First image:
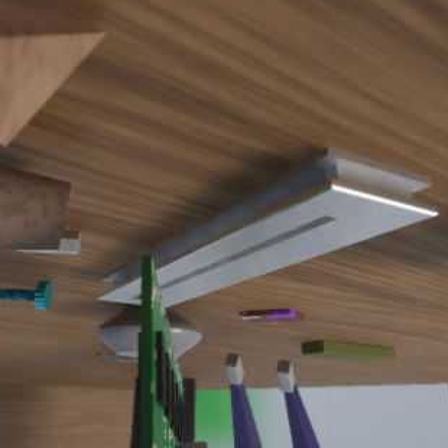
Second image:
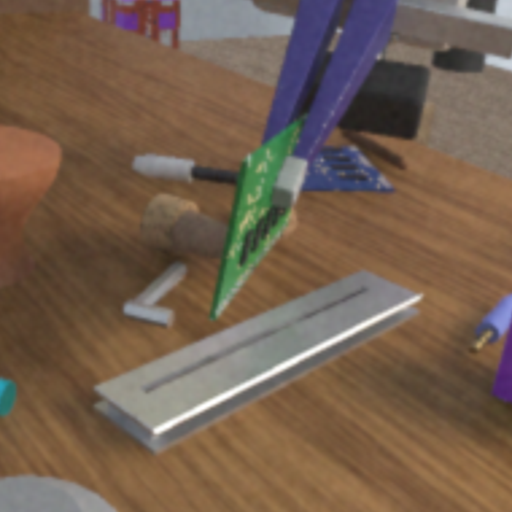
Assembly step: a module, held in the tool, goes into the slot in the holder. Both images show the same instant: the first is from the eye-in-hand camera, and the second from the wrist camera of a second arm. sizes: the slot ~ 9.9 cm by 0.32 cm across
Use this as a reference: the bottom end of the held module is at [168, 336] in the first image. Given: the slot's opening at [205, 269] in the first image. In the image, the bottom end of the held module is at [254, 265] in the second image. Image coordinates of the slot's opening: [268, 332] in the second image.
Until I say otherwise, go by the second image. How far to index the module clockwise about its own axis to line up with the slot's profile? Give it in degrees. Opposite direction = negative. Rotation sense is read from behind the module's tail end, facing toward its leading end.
30

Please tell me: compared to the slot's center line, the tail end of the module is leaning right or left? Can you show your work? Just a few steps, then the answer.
Leading end at [254, 265]
30 mm back along its center line: [276, 171]
If it were straight, that would be at [263, 171]
The difference has a component of 12.5 px right
At about 3.42 px/mm, that's 12.5 / 3.42 = 3.7 mm
Its tail end leans asin(3.7 / 30) = 7° that way, so its leading end points left
=> Right

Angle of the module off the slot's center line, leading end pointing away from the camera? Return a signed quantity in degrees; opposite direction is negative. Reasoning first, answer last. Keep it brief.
If it were straight, the module would be seen about 65° from end-on
It's seen about 70° from end-on
Its tail end leans 70 - 65 = 5° away from the camera, so its leading end points towards the camera
=> -5

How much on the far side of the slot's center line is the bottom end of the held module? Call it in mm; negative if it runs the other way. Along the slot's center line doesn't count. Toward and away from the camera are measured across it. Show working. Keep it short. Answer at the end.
The second image: leading end at [254, 265], slot at [268, 332]
The first image: leading end at [168, 336], slot at [205, 269]
Let g be the gap along the axis, d the offset away from the second image's camera, and s the offset to the right in the second image
s ≈ -6.1 mm
In the second image it looks 20.2 mm out along the axis: 0.87 g + 0.5 d + 0.01 s = 20.2
In the first image it looks 14.9 mm out along the axis: 0.97 g - 0.23 d - 0.05 s = 14.9
Solving: g = 17.5 mm, d = 10.2 mm
=> 10.2

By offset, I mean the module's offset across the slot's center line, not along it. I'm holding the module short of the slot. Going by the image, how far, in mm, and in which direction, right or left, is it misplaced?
6.1 mm, left

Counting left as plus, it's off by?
6.1 mm

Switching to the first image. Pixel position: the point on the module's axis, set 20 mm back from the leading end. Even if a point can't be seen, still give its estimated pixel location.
[171, 440]

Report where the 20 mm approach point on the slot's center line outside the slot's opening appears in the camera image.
[203, 353]

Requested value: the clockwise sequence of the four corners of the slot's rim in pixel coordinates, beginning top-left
[130, 298], [321, 217], [334, 220], [139, 299]

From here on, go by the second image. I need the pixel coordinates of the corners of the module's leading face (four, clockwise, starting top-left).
[281, 227], [286, 228], [217, 318], [211, 316]

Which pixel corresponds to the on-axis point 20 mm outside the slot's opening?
[274, 274]

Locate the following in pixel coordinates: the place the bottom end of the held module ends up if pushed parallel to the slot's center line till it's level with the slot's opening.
[250, 314]

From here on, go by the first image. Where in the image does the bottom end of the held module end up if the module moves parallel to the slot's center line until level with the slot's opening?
[172, 259]
